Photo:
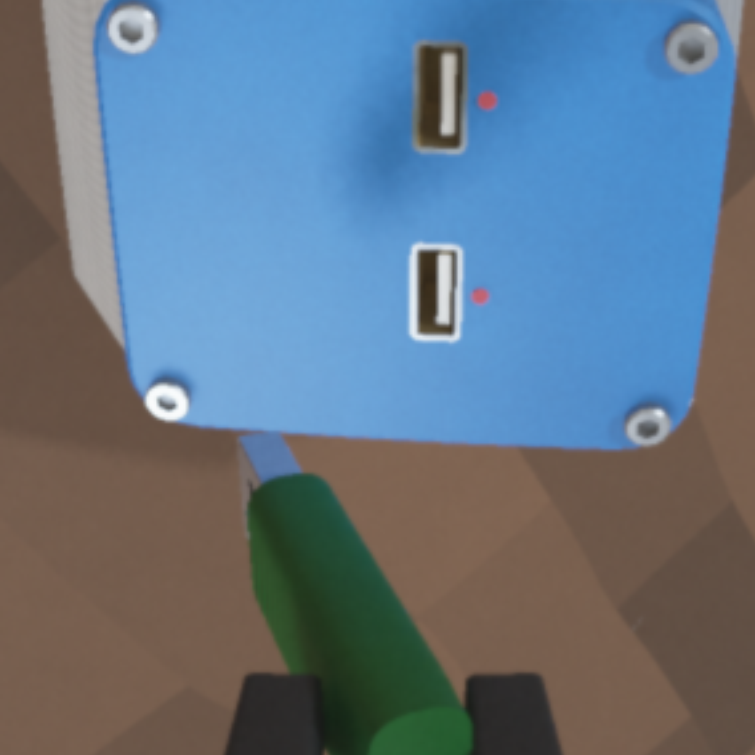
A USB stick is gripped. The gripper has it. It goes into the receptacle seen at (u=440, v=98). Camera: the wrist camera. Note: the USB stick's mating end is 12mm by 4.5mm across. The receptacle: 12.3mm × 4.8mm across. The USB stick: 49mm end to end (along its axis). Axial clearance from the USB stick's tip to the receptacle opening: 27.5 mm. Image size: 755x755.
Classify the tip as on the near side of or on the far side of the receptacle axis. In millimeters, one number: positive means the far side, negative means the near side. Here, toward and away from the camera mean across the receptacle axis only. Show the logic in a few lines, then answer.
Tip at (260, 481), receptacle at (440, 98)
Gap along the axis ≈ 27.5 mm
Pushed straight in, it lands at (299, 335)
Its miss has a component of 262.1 px to the far side
Scale that way ≈ 7.49 px/mm
Offset = 262.1 / 7.49 = 35.0 mm
=> 35.0
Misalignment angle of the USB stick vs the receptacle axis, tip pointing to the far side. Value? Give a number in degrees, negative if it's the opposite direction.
15
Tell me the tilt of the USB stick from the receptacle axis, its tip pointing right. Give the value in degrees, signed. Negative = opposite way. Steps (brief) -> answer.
Tip at (260, 481)
30 mm back along its center line: (346, 646)
If it were straight, that would be at (205, 696)
The difference has a component of 127.9 px right
At about 11.5 px/mm, that's 127.9 / 11.5 = 11.1 mm
Its tail end leans asin(11.1 / 30) = 22° that way, so its tip points left
=> -22
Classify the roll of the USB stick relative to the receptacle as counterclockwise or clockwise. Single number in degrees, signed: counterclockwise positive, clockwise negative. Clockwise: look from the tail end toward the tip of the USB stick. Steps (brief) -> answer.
Across its tip, its midline runs from (240, 485) to (281, 478)
Matched to the receptacle, that would run from (240, 485) to (281, 478)
So it's rolled about 0°
=> 0
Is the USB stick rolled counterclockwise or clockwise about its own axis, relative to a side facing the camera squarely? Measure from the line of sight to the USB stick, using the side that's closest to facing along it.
clockwise
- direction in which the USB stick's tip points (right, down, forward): [-0.33, -0.24, 0.91]
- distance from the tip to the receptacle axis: 36.4 mm
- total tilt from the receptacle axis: 26 deg
